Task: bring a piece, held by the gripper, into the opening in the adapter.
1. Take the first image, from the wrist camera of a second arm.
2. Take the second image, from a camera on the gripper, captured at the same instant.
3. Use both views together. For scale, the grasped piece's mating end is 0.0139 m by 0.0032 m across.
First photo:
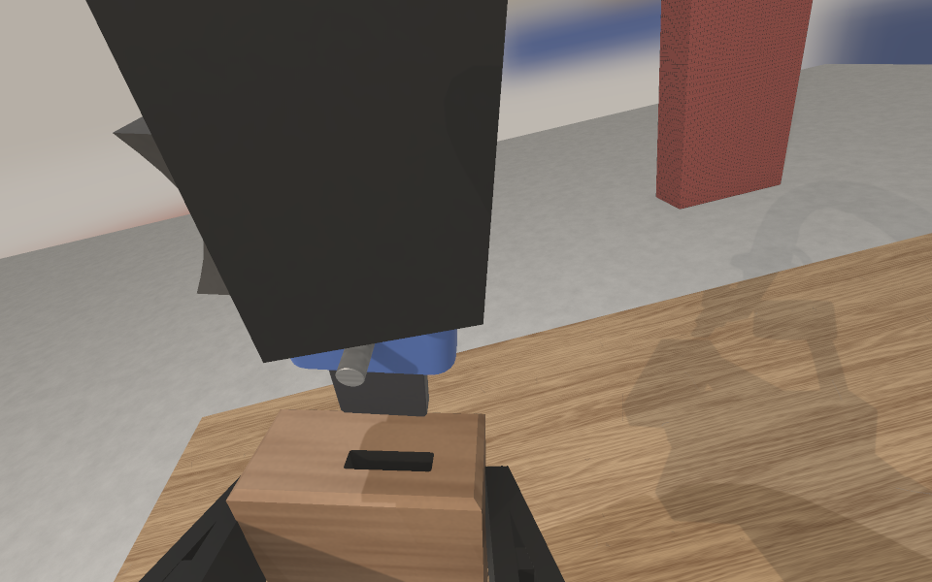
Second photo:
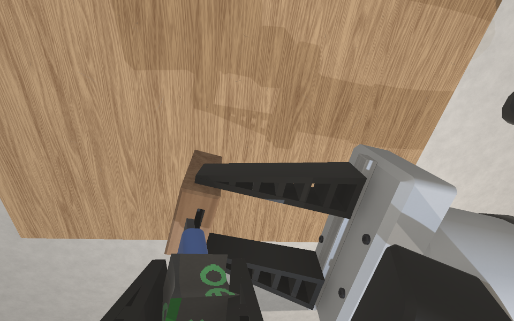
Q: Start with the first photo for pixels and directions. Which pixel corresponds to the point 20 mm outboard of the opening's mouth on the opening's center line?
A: (371, 365)

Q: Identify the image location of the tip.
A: (385, 406)

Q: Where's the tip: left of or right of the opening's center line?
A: Right

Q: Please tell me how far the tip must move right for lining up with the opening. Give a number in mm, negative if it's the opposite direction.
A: -1.0

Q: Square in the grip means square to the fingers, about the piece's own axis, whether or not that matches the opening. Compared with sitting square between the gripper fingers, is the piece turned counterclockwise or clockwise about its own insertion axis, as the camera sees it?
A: Clockwise

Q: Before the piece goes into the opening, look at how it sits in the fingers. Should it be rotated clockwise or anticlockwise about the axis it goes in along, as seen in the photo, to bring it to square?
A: It should be rotated anticlockwise.

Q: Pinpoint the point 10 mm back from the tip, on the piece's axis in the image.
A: (378, 367)

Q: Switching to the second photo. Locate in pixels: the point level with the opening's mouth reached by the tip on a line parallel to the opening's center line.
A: (189, 220)

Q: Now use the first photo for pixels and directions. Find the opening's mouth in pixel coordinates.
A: (389, 460)

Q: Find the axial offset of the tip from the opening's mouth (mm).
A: 8.0 mm

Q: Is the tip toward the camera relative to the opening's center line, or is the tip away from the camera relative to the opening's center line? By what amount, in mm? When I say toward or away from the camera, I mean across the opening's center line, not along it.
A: Away, 4.0 mm

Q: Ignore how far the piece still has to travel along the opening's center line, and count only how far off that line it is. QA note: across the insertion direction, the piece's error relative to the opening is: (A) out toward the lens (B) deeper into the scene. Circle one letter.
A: B

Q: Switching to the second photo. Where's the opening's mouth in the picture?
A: (197, 221)

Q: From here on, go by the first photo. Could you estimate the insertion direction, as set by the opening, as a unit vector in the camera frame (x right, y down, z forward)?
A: [0.04, 0.87, 0.50]

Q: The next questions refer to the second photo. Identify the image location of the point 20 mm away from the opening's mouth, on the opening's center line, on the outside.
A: (192, 250)

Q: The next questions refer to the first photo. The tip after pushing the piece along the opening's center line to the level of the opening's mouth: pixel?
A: (392, 440)

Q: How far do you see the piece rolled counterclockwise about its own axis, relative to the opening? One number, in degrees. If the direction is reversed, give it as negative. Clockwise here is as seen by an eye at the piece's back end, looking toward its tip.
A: +1

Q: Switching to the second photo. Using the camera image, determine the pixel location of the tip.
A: (186, 231)

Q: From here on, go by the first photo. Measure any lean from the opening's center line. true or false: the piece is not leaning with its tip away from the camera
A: false

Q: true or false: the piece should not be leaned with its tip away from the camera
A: true

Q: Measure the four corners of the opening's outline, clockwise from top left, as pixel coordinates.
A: (349, 449), (434, 452), (431, 471), (342, 468)
